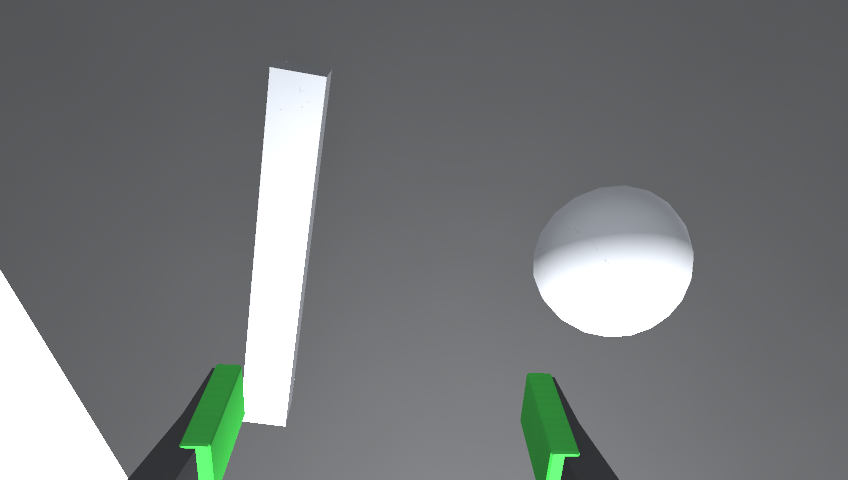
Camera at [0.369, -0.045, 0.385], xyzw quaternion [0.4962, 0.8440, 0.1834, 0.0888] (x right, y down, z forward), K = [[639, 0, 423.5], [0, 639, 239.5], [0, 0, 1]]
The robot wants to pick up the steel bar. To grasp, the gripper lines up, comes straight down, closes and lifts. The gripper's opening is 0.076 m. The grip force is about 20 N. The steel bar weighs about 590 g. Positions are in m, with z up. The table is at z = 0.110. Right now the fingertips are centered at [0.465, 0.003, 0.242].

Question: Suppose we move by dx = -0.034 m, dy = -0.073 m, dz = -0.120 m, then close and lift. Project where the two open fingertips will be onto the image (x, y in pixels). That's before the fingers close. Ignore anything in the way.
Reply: [175, 71] and [366, 81]

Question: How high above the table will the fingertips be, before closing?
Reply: 0.012 m

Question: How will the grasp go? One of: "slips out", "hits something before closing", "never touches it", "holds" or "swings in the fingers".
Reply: swings in the fingers

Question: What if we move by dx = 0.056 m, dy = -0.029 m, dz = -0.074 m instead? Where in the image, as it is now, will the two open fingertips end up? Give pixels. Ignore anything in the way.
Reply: [163, 348] and [356, 354]

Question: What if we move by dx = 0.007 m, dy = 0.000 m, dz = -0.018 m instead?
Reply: [248, 368] and [500, 375]

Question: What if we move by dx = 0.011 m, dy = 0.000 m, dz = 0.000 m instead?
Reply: [227, 420] and [500, 426]
